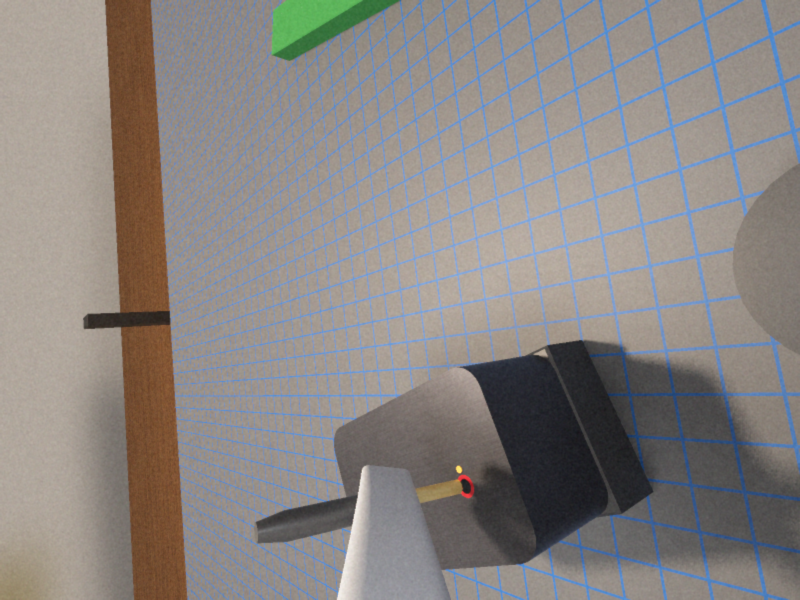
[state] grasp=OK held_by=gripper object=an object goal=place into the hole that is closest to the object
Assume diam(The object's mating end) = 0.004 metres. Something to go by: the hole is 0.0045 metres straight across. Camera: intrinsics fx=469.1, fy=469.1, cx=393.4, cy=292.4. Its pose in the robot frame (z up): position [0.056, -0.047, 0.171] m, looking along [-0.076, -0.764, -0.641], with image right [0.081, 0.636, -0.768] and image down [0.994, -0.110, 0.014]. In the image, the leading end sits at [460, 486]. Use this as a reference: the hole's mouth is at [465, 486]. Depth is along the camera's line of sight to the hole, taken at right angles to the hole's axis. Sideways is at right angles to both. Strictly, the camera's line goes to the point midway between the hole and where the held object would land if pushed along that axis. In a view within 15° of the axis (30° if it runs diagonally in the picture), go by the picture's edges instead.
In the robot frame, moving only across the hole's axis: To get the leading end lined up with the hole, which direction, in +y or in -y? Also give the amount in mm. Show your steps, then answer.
Move down in the image ≈ 0.6 mm, along [0.90, 0.43, 0.00]
Move away from the camera ≈ -0.4 mm, along [0.43, -0.90, 0.00]
y: 0.6 × 0.43 + -0.4 × -0.9 = 0.6 mm
Answer: +y, 0.6 mm

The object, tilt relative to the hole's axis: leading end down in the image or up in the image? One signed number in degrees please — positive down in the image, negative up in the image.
7

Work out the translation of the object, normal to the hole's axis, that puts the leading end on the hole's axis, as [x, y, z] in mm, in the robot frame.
[0.4, 0.6, 0.0]

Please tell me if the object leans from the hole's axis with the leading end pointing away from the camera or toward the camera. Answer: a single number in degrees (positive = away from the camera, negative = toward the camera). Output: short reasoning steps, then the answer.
If it were straight, the object would be seen about 47° from end-on
It's seen about 58° from end-on
Its tail end leans 58 - 47 = 11° away from the camera, so its leading end points toward the camera
Answer: -11

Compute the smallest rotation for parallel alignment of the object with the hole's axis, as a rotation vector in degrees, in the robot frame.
[-13, 2, 0]

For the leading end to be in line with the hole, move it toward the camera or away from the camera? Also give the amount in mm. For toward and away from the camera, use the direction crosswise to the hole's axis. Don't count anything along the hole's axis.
toward, 0.4 mm

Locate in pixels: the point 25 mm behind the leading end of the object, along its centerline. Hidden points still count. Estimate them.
[384, 503]

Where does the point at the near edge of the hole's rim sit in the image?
[470, 484]

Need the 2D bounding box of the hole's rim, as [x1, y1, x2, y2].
[460, 478, 471, 494]

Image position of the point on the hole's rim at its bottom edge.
[468, 493]

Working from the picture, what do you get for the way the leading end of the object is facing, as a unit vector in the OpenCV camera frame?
[0.89, 0.00, 0.46]

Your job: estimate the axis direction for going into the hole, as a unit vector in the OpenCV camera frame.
[0.77, -0.01, 0.64]

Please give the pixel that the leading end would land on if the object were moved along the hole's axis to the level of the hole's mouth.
[464, 484]

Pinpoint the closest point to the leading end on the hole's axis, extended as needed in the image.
[461, 487]

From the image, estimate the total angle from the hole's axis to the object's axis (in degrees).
13 deg
